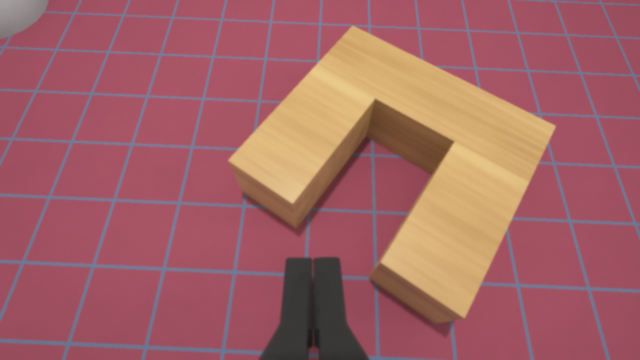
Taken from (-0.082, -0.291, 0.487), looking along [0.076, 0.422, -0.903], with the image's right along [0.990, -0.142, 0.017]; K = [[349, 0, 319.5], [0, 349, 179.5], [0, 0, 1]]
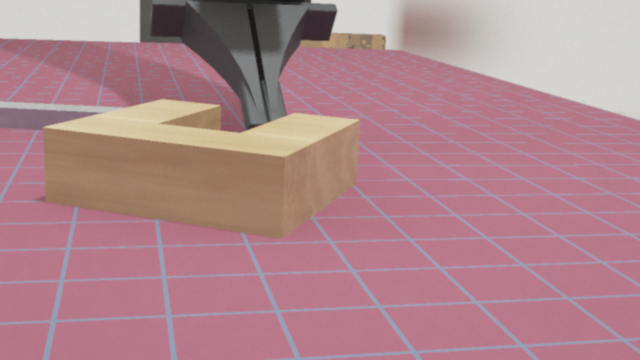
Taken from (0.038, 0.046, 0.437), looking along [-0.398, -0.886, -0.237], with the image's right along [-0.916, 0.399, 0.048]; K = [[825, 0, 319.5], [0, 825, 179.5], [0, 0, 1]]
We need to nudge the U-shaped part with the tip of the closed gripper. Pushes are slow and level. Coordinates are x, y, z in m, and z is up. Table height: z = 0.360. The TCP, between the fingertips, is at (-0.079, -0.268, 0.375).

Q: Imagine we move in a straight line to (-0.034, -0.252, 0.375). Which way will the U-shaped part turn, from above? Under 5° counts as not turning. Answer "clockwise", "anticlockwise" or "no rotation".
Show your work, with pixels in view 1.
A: The push goes from (312, 266) to (434, 201).
In view 1, it goes mostly right.
The center of mass is at (395, 152).
The push's line passes below the center of mass.
Pushing right, below the center of mass, turns it counterclockwise.
Answer: anticlockwise

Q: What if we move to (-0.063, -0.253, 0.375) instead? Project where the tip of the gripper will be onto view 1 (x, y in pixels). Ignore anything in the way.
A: (352, 214)

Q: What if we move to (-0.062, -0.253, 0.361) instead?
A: (353, 226)

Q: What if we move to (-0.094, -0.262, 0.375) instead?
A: (264, 252)
